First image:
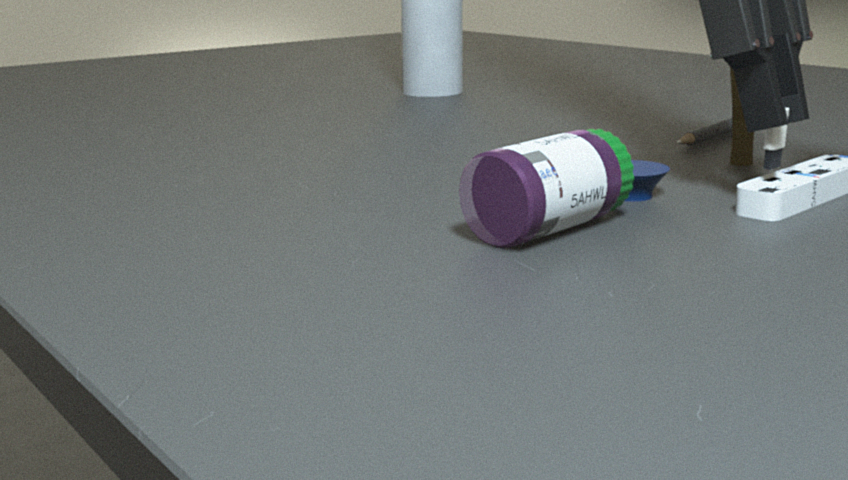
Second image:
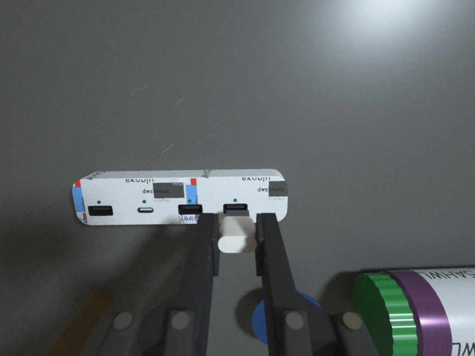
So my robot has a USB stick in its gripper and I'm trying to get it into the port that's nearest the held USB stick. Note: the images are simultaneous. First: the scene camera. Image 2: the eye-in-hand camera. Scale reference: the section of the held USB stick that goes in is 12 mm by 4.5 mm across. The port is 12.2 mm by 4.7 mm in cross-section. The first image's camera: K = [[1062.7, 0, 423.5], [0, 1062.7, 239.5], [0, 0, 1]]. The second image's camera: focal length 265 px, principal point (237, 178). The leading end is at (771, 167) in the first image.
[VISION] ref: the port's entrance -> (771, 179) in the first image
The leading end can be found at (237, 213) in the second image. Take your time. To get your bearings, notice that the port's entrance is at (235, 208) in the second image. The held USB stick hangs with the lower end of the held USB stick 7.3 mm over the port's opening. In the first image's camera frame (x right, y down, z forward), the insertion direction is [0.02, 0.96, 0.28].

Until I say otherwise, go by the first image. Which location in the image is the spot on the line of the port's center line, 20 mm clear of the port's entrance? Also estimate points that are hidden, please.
(774, 145)

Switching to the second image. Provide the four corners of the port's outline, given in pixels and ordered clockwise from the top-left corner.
(224, 205), (246, 204), (246, 212), (224, 212)

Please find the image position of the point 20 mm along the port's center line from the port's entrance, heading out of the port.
(235, 224)

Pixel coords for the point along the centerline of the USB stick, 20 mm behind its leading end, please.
(237, 229)

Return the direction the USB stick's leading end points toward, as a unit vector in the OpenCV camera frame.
[0.00, -0.23, 0.97]

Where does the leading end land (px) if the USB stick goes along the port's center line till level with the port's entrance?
(237, 208)

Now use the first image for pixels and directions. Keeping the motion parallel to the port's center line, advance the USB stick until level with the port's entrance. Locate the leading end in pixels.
(770, 179)

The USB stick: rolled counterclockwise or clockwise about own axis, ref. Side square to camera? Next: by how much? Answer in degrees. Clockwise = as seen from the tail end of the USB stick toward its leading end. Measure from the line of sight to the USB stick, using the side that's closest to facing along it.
28° clockwise

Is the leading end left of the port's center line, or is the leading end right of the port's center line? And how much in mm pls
1 mm left

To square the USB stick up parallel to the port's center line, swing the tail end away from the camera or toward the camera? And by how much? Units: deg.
1° away
